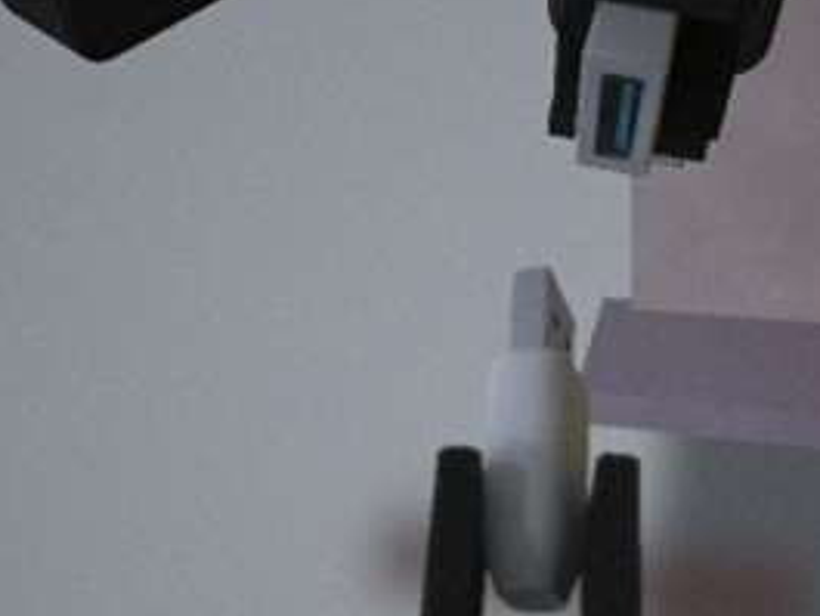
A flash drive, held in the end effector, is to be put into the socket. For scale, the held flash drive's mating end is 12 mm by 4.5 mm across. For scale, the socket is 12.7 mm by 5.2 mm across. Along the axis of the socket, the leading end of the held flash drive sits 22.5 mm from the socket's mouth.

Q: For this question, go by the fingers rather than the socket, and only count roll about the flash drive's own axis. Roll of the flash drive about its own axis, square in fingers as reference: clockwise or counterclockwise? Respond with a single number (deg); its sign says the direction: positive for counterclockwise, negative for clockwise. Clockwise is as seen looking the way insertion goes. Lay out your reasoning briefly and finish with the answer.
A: Across its leading end, its midline runs from [528, 298] to [563, 293]
Square in the fingers, that would run from [527, 295] to [563, 297]
So it's rolled about 18° counterclockwise
Answer: 18

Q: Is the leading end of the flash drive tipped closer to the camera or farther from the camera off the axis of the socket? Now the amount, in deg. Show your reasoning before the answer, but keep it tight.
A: If it were straight, the flash drive would be seen about 50° from end-on
It's seen about 54° from end-on
Its back end leans 54 - 50 = 4° farther from the camera, so its leading end points closer to the camera
Answer: Closer, 4°

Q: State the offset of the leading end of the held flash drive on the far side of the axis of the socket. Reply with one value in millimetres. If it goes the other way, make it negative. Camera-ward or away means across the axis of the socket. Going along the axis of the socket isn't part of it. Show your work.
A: Leading end at [545, 296], socket at [617, 119]
Gap along the axis ≈ 22.5 mm
Pushed straight in, it lands at [578, 174]
Its miss has a component of 63.7 px farther from the camera
Scale that way ≈ 6.02 px/mm
Offset = 63.7 / 6.02 = 10.6 mm
Answer: 10.6

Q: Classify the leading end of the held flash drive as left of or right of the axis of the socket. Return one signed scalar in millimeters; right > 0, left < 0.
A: -3.2

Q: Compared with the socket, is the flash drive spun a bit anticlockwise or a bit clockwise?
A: anticlockwise

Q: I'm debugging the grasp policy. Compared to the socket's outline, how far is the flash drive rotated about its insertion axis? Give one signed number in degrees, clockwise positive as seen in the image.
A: -19°

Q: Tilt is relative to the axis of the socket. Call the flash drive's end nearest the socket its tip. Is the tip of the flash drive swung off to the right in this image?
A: No.

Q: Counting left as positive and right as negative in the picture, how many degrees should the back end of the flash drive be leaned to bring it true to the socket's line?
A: 10°
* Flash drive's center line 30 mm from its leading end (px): [535, 523]
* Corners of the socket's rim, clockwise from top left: [602, 72], [644, 79], [630, 161], [592, 154]
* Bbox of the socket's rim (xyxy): [592, 72, 644, 161]
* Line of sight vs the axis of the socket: 38°
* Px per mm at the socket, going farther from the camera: 6.5
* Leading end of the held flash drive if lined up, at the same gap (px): [586, 244]
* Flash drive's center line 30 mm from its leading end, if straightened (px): [488, 508]
